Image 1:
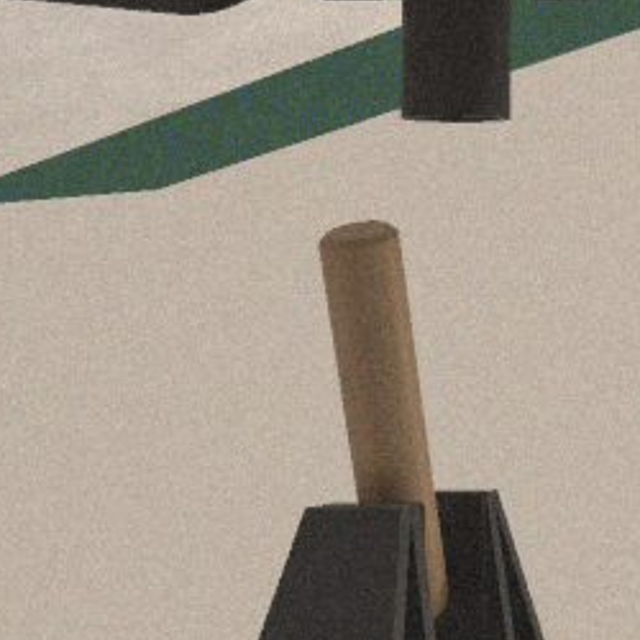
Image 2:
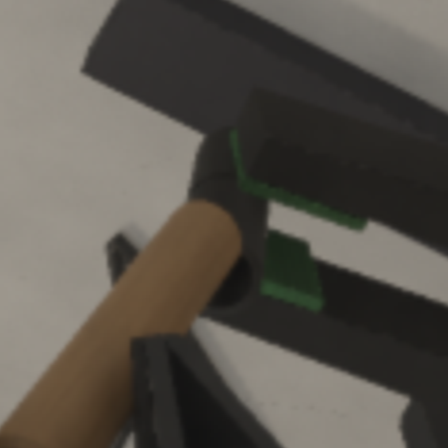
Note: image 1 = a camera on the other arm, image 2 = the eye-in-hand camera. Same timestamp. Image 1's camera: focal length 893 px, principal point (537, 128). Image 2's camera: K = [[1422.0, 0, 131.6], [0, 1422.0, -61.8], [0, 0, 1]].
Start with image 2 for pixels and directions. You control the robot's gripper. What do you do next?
Swing the held peg's tail end 14.6 degrees right and 2.2 degrees towards the camera, pivoting on its tip. Move the held peg 0.20 cm right and 1.24 cm away from the camera. Then slide it straight in.
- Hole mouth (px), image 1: (456, 118)
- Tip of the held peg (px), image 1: (357, 230)
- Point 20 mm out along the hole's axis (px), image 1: (455, 309)
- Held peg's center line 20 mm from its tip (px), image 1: (382, 396)
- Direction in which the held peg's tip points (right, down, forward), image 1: [-0.10, -0.98, -0.17]
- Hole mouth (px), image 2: (216, 276)
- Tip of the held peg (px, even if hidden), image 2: (206, 233)
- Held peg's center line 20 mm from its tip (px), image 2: (140, 322)
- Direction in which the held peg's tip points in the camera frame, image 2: [0.38, -0.28, 0.88]
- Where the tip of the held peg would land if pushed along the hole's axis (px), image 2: (215, 185)
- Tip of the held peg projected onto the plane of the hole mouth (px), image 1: (359, 122)
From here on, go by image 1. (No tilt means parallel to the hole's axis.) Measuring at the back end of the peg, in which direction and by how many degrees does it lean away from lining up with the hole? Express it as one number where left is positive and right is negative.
-7.9°
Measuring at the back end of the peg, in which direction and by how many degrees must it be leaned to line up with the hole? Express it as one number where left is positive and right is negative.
+7.9°
